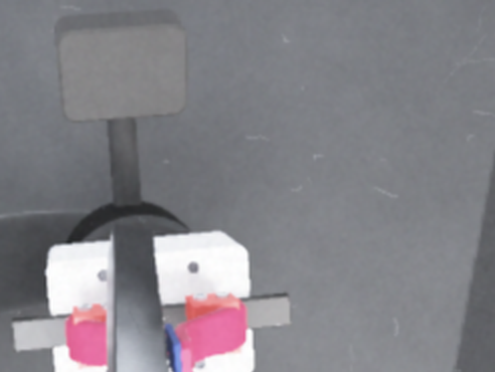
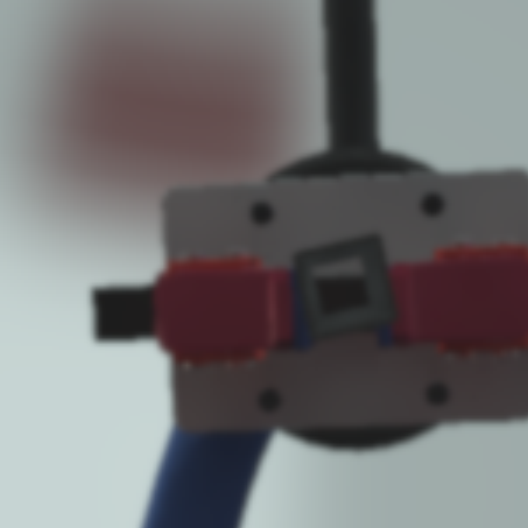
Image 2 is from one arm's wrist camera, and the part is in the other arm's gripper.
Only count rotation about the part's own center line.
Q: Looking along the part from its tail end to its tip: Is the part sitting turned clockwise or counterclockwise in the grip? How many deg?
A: Clockwise, 11°
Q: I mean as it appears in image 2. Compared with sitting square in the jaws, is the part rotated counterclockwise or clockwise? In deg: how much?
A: Counterclockwise, 11°
